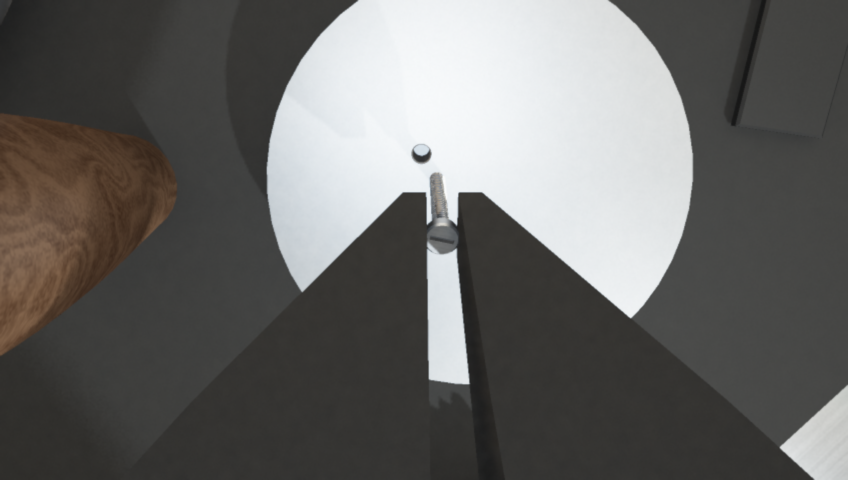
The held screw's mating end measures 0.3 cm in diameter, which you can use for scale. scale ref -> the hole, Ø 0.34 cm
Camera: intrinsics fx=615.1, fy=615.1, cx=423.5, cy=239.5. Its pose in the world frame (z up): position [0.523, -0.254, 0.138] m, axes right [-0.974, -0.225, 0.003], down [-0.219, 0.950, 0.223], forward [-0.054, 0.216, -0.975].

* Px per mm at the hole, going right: 5.2
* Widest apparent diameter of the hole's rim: 18 px
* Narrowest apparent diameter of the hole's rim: 18 px
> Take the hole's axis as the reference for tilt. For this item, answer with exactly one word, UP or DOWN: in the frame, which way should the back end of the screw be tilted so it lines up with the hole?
UP
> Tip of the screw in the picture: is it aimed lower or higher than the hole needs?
higher
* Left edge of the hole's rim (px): (412, 153)
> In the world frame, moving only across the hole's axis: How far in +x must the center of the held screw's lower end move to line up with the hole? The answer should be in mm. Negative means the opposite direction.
4.0
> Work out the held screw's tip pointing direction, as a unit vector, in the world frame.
[0.07, -0.25, -0.97]
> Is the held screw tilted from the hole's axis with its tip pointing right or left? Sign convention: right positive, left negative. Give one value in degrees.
-1
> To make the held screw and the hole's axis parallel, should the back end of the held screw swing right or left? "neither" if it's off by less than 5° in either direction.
neither
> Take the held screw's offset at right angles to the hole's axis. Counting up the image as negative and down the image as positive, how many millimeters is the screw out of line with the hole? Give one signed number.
+4.7 mm
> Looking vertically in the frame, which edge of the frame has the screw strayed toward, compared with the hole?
The bottom edge
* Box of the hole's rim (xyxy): [412, 144, 430, 162]
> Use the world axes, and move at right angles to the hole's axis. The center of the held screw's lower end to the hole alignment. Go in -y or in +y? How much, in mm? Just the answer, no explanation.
3.9 mm -y
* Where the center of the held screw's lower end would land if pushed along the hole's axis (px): (436, 178)
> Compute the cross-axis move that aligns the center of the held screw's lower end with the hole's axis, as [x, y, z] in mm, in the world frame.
[4.0, -3.9, 0.0]
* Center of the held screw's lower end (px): (436, 178)
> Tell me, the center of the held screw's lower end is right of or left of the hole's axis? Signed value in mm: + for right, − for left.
3.0
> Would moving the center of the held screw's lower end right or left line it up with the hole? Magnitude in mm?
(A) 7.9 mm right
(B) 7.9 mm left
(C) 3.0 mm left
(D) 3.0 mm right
C
